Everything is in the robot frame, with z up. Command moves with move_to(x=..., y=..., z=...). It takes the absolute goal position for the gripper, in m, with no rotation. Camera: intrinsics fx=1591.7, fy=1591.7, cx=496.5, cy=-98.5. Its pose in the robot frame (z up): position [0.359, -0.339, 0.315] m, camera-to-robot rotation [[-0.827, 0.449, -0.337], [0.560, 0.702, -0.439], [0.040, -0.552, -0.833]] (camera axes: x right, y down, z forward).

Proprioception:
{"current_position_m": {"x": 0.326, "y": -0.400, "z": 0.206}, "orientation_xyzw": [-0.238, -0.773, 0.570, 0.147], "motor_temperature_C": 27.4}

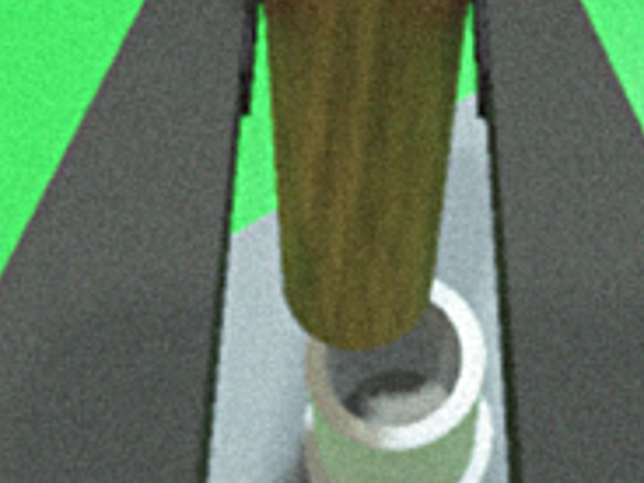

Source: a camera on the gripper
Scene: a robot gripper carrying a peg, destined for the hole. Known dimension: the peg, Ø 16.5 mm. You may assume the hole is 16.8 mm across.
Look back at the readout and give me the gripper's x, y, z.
{"x": 0.326, "y": -0.400, "z": 0.206}
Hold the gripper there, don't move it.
move_to(x=0.326, y=-0.400, z=0.206)
